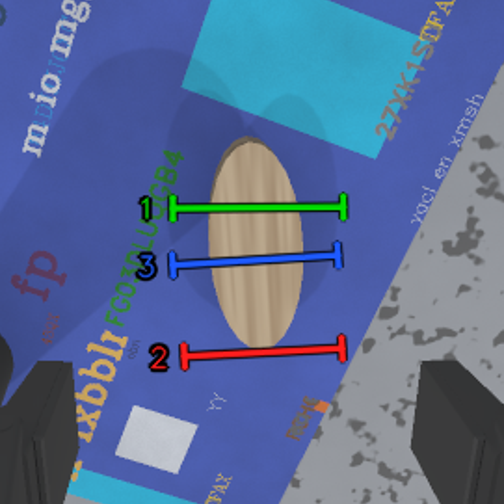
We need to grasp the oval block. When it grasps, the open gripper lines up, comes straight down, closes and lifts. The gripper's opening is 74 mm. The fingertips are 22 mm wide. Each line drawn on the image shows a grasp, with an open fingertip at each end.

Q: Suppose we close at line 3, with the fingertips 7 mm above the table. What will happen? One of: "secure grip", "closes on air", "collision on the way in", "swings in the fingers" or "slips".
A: secure grip
